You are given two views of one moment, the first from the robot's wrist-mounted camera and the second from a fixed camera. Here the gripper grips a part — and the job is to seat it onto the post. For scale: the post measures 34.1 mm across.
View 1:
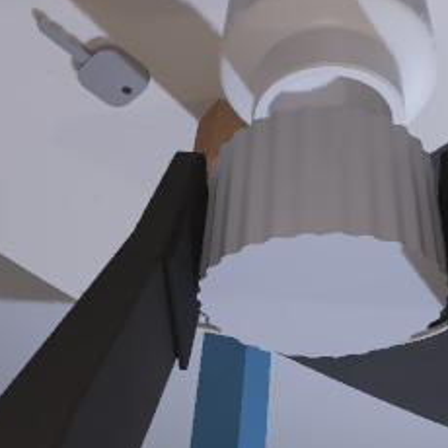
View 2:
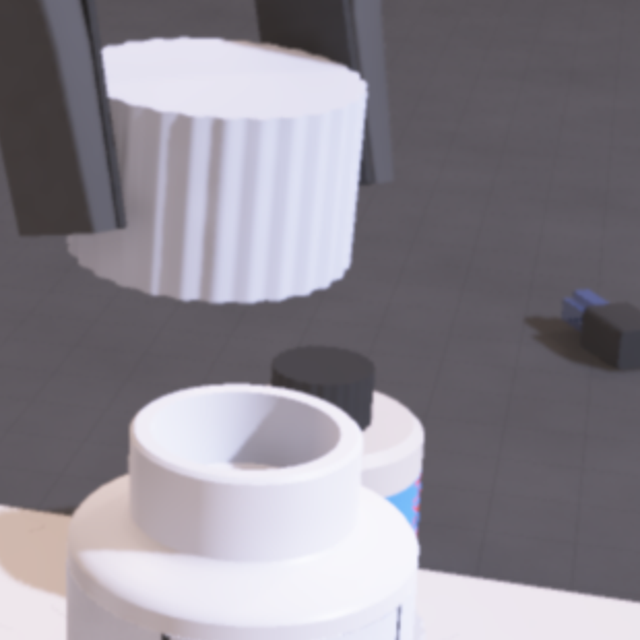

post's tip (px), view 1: (329, 124)
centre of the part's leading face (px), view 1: (322, 182)
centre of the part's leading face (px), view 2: (208, 248)
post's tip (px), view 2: (245, 429)
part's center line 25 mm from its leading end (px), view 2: (220, 83)
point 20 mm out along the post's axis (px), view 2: (250, 301)
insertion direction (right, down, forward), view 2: [-0.01, 0.95, 0.31]
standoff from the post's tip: 25.5 mm
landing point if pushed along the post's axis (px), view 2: (203, 409)
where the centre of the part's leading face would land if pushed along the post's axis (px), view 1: (322, 93)
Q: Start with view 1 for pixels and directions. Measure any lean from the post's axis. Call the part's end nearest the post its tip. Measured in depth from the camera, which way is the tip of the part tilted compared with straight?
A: Toward the camera
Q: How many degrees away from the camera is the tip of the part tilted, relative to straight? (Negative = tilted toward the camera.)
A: -3°
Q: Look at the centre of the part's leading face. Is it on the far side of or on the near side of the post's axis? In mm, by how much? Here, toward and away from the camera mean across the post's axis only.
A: near side, 9.0 mm
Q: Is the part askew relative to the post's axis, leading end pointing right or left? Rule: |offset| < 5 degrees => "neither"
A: neither
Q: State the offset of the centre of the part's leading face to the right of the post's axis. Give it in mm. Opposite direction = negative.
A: -1.4
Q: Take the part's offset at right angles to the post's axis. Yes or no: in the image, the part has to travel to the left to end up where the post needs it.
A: No
